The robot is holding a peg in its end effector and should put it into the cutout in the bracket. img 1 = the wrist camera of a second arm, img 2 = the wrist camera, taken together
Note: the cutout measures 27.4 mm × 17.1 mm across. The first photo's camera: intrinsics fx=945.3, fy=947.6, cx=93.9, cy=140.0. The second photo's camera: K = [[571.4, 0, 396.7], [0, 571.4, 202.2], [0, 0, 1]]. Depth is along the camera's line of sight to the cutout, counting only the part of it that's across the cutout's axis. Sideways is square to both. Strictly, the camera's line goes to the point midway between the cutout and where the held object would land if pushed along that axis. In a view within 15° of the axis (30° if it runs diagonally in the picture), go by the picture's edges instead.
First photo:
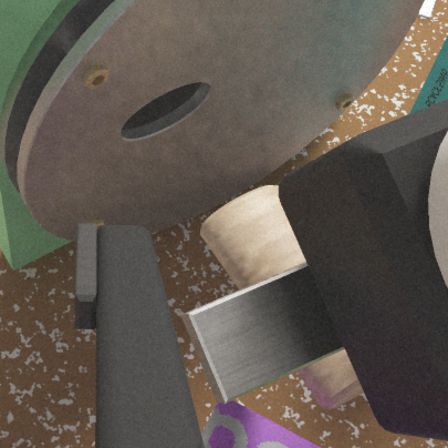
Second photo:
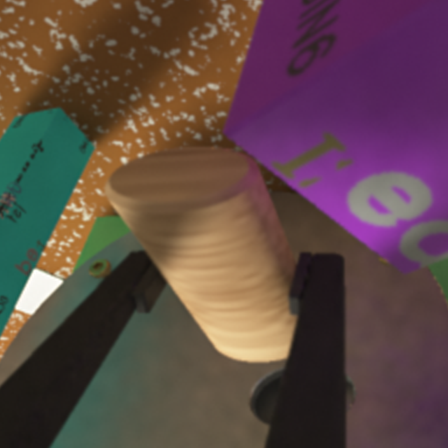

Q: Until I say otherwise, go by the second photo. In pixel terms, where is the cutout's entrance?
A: [302, 395]

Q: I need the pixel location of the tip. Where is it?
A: [267, 334]

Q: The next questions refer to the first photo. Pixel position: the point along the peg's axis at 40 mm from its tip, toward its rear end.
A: [337, 341]

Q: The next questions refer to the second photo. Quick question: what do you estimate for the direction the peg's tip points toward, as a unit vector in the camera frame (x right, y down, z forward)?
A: [0.09, 0.65, 0.76]

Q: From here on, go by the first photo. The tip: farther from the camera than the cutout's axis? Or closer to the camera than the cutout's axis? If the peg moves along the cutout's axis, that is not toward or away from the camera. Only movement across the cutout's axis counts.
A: farther

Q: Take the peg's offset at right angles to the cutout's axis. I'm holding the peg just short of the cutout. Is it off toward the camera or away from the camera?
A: It's off away from the camera.

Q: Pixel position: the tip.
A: [238, 207]

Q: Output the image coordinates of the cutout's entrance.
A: [166, 111]

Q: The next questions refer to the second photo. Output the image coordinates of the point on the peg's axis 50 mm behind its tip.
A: [181, 179]

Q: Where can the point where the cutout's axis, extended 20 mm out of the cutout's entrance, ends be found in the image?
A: [283, 362]

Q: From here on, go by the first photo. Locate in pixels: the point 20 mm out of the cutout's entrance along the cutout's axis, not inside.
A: [208, 168]

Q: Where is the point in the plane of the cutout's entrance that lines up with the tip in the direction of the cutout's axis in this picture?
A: [167, 112]

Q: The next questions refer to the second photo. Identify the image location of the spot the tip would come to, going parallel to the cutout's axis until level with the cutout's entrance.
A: [300, 392]

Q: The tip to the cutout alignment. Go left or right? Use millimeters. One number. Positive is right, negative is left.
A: 0
